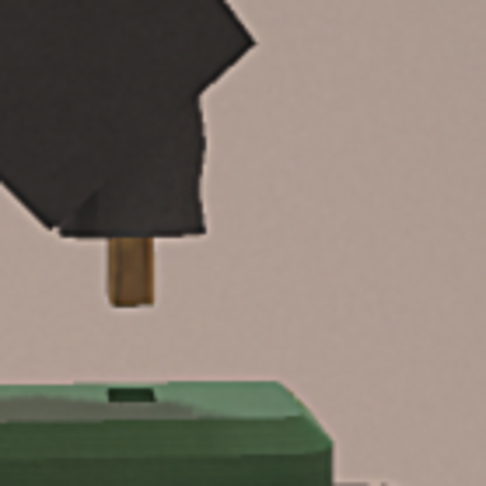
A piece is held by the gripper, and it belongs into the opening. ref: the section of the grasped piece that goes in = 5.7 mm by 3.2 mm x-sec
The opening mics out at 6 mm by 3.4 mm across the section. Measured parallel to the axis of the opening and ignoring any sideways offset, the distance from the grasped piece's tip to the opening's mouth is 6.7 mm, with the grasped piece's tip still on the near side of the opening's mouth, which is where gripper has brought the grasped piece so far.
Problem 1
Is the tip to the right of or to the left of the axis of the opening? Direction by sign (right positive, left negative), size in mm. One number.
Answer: 0
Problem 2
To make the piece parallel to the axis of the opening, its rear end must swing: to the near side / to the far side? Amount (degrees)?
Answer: 0°
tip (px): (130, 301)
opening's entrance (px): (131, 395)
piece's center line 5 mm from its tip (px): (130, 230)
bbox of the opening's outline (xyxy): [105, 387, 157, 403]
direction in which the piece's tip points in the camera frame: [0.02, 0.97, 0.23]
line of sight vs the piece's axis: 82°
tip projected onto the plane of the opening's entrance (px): (131, 395)
